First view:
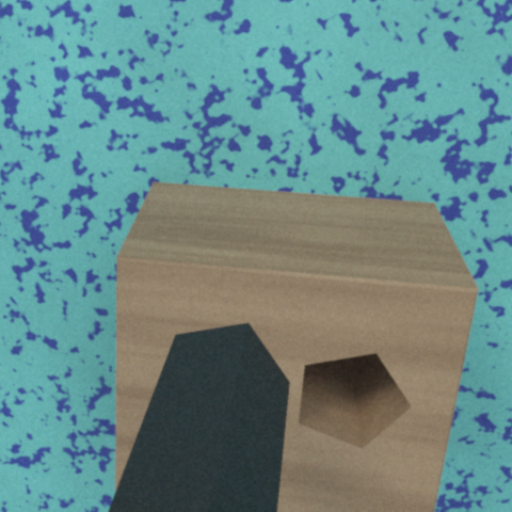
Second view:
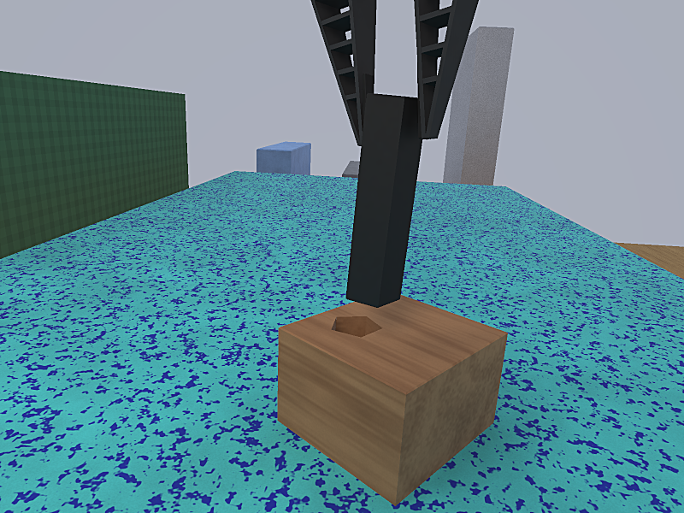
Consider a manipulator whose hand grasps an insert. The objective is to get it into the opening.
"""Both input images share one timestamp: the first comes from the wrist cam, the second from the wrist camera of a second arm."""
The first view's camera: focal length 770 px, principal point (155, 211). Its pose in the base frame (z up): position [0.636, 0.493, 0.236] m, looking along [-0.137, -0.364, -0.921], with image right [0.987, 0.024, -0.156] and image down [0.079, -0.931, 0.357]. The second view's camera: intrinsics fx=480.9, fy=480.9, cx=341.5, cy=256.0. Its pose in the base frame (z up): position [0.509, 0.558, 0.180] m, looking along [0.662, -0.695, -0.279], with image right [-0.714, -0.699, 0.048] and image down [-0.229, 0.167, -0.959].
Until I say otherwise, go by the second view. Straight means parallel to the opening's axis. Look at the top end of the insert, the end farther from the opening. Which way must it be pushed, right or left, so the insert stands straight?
Left
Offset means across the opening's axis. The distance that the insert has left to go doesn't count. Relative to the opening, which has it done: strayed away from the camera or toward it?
toward
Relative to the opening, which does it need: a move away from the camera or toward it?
away
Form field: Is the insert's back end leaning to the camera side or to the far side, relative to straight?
The back end leans 2° to the camera side.
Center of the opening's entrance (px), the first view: (350, 400)
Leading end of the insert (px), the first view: (225, 372)
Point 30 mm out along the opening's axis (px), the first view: (361, 487)
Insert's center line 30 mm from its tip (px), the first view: (200, 475)
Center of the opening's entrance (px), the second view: (355, 325)
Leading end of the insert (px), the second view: (370, 296)
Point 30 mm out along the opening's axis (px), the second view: (358, 270)
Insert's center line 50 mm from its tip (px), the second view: (385, 179)
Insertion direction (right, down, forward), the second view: [-0.05, 0.96, 0.28]
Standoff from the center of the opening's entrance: 30.5 mm
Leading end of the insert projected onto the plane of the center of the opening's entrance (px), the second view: (366, 360)
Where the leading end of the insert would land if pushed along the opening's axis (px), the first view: (235, 299)
